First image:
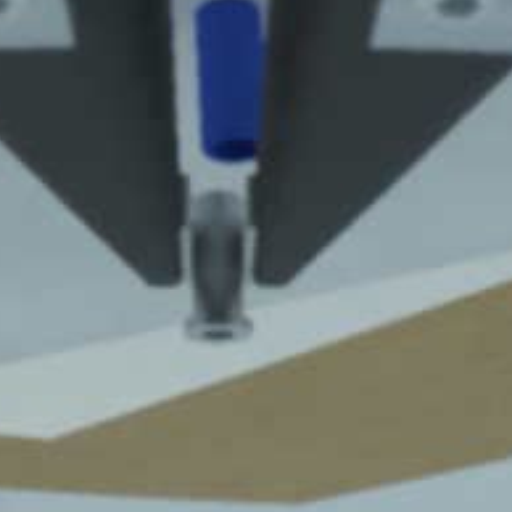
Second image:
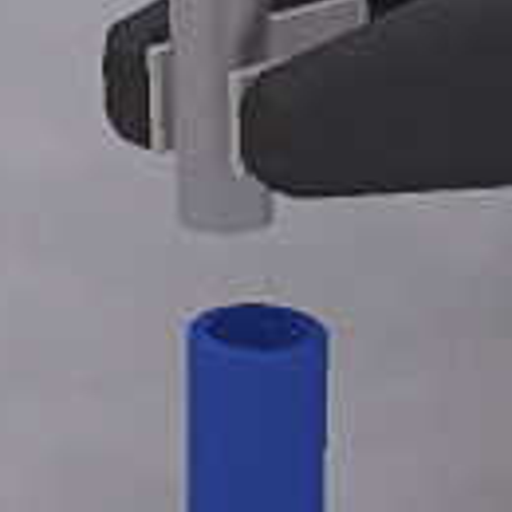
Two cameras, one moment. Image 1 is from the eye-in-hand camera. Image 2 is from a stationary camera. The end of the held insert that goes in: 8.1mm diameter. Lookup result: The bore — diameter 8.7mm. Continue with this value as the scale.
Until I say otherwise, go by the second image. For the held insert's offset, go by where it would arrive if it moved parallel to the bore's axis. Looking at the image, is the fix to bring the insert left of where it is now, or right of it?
The fix is to bring it right.
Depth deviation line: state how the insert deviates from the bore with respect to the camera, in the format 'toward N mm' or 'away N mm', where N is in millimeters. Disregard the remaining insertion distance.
away 2 mm
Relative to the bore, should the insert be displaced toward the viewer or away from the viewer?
Toward the viewer
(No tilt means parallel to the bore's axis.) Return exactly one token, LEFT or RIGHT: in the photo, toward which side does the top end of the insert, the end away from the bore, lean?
LEFT
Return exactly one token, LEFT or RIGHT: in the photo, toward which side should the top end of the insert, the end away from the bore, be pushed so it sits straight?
RIGHT
